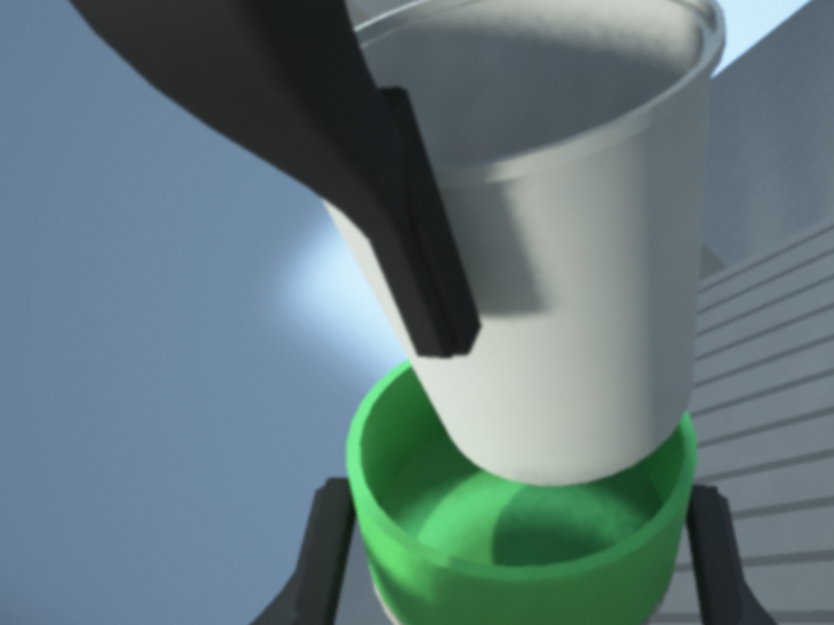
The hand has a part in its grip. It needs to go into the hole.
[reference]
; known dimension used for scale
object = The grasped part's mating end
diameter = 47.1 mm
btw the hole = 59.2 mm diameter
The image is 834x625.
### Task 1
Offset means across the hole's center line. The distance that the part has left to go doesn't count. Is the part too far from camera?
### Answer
Yes

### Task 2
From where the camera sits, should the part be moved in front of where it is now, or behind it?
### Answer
in front

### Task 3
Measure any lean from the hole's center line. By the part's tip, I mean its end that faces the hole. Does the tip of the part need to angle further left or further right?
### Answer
Further left

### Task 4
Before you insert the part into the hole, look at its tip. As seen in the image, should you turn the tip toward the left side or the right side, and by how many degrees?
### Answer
The left side, 11 degrees

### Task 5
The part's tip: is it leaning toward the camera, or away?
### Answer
away

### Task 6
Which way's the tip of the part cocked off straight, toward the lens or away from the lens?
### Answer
Away

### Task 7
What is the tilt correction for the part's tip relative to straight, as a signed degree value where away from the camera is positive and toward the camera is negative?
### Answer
-7°

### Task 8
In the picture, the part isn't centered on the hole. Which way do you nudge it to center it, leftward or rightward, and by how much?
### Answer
Leftward, 7.7 mm
